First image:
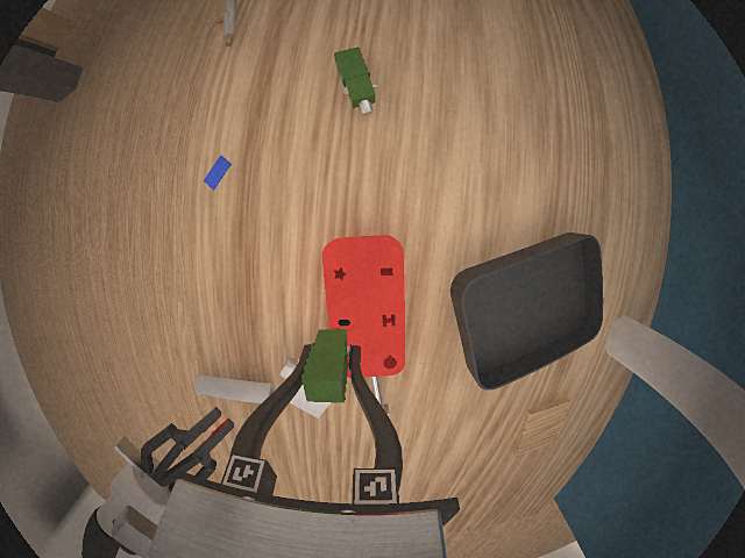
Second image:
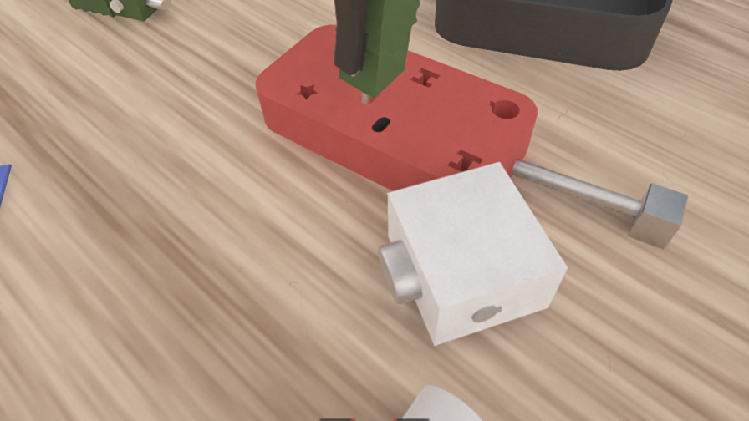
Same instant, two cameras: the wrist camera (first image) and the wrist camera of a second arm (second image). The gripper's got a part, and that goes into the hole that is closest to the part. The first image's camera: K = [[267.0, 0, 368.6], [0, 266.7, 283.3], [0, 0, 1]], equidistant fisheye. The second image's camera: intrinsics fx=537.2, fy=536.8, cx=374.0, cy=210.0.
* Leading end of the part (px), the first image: [335, 330]
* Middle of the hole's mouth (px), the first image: [344, 322]
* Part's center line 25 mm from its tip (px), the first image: [331, 350]
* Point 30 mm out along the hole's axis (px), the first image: [340, 339]
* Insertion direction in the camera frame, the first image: [0.00, -0.24, 0.97]
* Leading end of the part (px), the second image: [369, 96]
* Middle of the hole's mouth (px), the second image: [381, 124]
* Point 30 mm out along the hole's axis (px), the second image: [379, 64]
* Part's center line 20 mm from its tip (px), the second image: [373, 55]
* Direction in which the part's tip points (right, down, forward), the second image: [-0.08, 0.54, 0.84]
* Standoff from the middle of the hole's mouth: 17.9 mm
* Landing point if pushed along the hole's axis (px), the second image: [371, 130]
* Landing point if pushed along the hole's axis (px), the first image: [337, 321]

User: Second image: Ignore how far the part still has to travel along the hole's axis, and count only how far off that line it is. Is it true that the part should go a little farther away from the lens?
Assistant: Yes

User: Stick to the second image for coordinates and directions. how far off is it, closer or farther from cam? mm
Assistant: closer, 3.1 mm

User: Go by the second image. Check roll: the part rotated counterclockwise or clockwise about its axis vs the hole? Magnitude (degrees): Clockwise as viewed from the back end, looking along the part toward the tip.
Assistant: 2° clockwise

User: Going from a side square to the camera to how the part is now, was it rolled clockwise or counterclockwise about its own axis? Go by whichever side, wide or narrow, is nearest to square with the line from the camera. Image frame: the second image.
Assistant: Clockwise

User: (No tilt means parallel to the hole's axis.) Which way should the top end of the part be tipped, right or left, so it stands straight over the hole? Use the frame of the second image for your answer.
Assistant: It should be tipped left.

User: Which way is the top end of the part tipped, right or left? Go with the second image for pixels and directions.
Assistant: It's tipped right.

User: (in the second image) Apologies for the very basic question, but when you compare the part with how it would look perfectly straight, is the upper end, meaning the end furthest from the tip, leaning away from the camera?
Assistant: No

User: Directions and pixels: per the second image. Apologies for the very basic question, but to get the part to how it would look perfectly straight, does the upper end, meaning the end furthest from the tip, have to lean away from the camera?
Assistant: Yes
